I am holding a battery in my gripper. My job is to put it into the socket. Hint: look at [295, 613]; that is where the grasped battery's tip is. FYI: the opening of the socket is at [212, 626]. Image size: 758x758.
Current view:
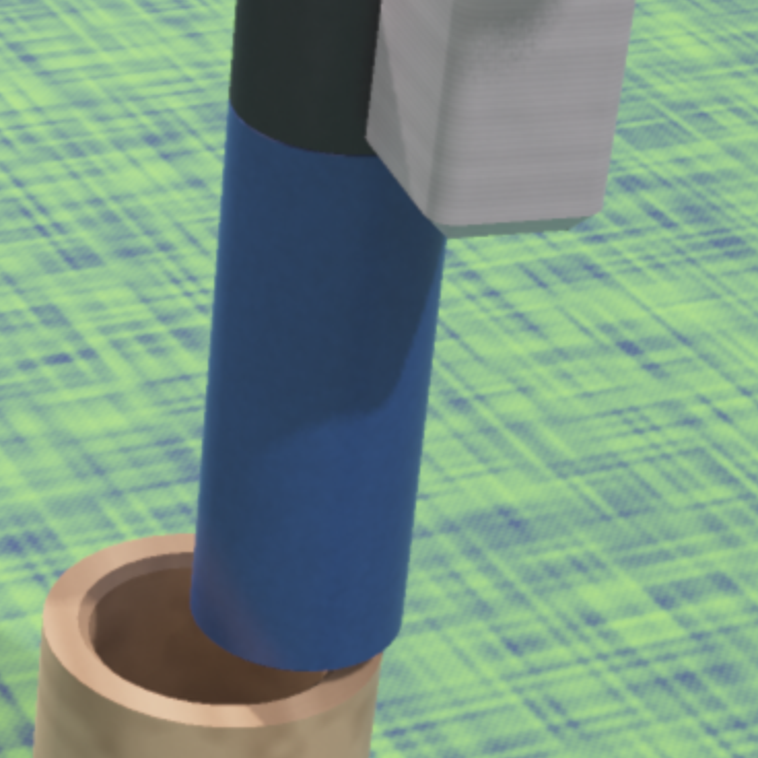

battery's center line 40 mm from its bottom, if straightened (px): [358, 72]

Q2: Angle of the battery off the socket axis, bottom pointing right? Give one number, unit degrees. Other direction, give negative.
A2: +1

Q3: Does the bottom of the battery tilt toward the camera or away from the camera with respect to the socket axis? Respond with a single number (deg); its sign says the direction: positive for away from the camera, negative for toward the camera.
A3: +1

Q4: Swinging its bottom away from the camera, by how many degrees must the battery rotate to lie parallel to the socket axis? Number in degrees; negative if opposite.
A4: -1
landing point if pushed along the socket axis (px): [293, 634]
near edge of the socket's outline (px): [203, 697]
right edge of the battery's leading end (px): [401, 623]
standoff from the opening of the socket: 1.8 mm
